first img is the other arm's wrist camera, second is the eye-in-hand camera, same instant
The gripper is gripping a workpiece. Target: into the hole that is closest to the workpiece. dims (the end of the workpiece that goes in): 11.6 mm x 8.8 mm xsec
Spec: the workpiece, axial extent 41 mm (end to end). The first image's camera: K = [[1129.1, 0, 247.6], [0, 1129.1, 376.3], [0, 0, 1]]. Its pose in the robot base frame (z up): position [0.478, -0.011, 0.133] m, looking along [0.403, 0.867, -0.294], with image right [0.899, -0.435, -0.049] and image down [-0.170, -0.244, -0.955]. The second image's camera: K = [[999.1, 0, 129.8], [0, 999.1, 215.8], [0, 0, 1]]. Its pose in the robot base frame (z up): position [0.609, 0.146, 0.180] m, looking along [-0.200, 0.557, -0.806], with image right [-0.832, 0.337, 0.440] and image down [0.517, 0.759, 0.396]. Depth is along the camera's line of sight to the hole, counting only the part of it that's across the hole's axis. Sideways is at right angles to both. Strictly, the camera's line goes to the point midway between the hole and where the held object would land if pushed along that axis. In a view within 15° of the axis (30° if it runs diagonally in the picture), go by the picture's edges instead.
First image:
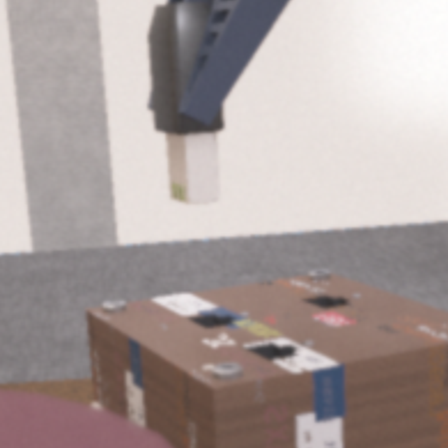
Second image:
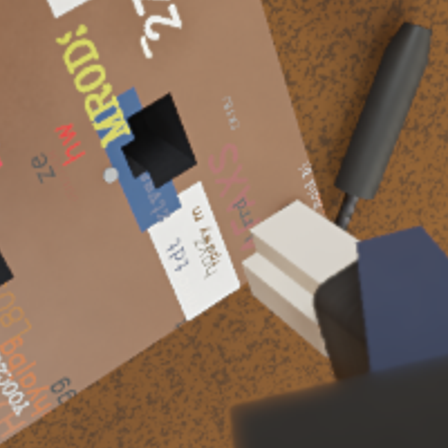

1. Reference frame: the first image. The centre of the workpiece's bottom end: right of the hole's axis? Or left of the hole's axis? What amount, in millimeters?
left, 2.1 mm
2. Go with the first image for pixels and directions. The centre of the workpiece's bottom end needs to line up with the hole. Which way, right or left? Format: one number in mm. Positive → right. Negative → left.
2.1
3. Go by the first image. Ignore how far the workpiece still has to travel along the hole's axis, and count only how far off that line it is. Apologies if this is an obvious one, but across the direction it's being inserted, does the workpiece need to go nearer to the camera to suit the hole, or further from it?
nearer
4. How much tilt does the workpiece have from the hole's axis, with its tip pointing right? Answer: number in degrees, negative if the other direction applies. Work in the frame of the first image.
0
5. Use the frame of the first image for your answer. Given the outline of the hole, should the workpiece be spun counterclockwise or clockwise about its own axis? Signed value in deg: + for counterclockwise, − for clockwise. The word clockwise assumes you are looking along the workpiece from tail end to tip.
1
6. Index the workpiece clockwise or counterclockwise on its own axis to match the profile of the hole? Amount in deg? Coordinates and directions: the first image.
counterclockwise, 1 deg
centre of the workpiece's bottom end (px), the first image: (193, 200)
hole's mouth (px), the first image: (210, 321)
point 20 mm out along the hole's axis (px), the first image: (204, 232)
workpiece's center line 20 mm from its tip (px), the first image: (187, 107)
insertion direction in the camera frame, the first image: [0.05, 0.95, 0.29]
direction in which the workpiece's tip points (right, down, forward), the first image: [0.05, 0.95, 0.29]
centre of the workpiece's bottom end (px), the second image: (284, 252)
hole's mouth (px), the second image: (162, 141)
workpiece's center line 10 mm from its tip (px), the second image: (337, 292)
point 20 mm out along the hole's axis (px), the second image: (242, 199)
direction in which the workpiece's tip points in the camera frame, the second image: [-0.44, -0.40, 0.81]
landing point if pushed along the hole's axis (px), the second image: (175, 170)
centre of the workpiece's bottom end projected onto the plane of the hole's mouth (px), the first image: (200, 316)
